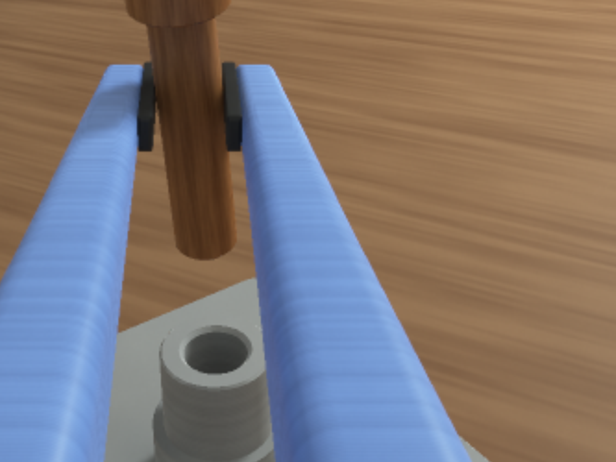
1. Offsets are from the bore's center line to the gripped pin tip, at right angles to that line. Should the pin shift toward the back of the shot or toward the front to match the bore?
Toward the back

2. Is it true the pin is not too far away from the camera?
Yes

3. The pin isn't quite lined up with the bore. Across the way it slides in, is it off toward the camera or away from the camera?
toward

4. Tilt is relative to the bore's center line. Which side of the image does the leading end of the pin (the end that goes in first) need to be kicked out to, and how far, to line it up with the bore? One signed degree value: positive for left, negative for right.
3.3°

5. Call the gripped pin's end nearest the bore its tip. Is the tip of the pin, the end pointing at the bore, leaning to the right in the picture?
Yes

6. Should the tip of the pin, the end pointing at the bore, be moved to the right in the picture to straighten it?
No

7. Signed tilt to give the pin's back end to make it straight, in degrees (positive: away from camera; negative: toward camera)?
+5.0°

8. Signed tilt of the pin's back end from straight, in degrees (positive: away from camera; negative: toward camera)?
-5.0°

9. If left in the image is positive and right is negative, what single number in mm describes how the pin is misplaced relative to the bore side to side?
+0.7 mm
